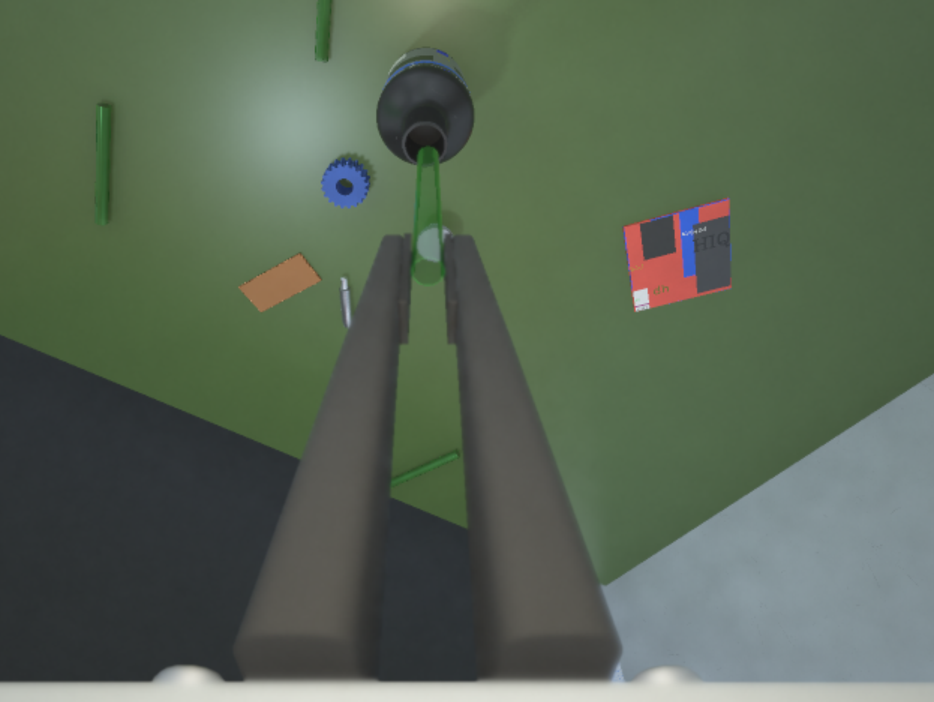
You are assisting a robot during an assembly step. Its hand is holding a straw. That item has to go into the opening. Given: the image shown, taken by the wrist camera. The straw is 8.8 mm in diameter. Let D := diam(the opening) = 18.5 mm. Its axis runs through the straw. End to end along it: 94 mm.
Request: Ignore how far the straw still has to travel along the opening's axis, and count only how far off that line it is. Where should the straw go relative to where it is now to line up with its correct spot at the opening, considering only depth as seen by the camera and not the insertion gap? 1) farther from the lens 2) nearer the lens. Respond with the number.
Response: 1
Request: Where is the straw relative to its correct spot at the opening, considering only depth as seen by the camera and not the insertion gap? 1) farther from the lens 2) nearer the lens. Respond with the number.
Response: 2
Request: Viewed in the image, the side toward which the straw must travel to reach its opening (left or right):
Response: Left
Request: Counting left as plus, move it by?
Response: 1.5 mm
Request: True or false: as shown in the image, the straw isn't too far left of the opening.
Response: True
